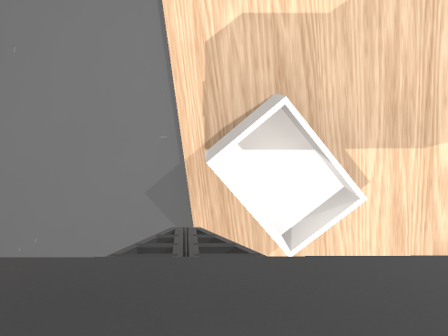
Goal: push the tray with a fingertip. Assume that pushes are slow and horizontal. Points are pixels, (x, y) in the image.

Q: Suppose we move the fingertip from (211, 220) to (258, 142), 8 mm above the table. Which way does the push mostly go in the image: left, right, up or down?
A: up

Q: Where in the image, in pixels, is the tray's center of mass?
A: (281, 173)

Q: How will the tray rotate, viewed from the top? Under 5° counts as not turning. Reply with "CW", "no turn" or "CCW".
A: CW
